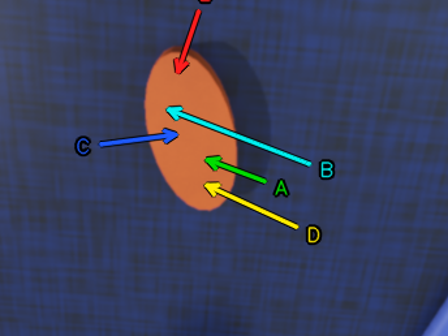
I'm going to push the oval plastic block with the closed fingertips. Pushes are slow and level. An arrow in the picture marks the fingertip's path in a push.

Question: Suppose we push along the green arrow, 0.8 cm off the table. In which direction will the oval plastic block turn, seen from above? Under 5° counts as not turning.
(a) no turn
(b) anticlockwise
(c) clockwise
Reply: c
